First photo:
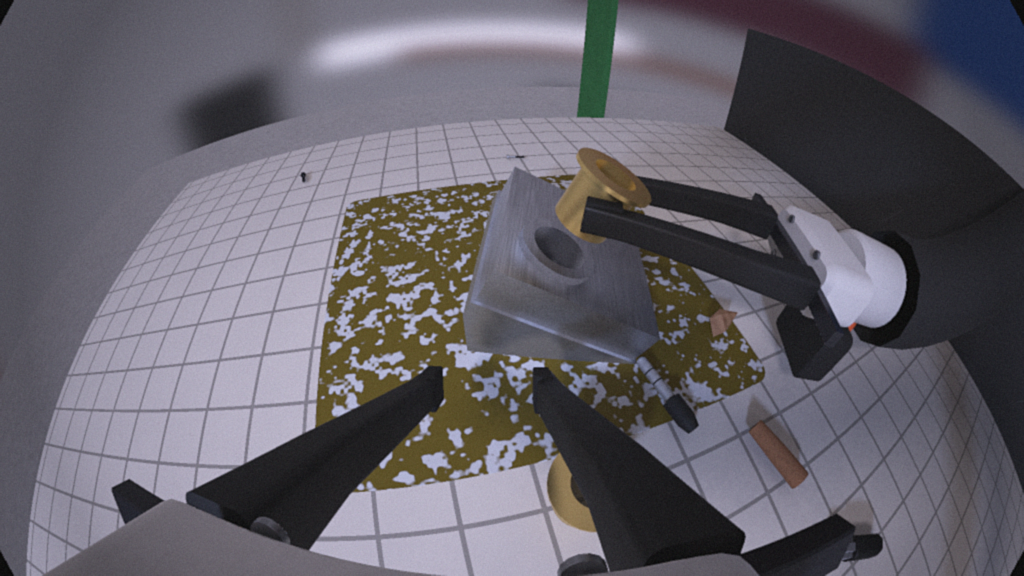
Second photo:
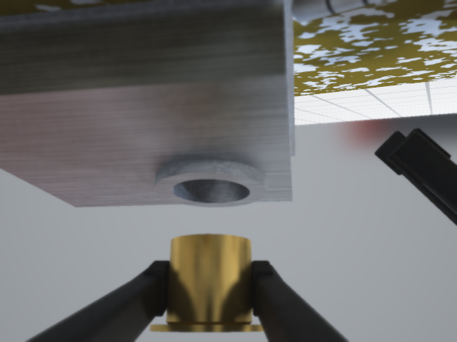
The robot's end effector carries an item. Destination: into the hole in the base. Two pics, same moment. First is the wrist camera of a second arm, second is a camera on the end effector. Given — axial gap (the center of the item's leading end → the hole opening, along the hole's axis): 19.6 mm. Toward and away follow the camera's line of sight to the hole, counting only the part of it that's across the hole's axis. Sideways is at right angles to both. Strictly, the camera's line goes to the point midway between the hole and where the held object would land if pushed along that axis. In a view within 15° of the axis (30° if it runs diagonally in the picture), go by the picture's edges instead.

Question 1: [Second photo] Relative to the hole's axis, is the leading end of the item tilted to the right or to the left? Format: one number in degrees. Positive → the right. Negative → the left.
-1

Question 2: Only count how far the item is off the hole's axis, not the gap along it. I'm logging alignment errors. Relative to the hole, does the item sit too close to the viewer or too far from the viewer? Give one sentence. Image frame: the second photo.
It sits too close to the viewer.
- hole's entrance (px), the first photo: (559, 246)
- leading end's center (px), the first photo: (581, 221)
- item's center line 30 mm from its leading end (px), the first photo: (615, 174)
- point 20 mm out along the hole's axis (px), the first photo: (580, 219)
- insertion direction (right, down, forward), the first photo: [-0.42, 0.61, 0.67]
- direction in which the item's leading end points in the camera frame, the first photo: [-0.42, 0.61, 0.67]
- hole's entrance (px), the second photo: (211, 192)
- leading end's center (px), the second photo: (211, 242)
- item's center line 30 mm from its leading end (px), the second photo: (209, 329)
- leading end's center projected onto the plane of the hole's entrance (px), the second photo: (213, 191)
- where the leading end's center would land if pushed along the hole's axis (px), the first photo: (561, 248)

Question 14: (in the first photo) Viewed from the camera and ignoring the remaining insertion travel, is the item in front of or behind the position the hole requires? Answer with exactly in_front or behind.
in_front

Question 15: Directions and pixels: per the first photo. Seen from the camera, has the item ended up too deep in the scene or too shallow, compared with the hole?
Too shallow

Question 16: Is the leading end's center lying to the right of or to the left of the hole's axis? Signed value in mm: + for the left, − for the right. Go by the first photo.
-1
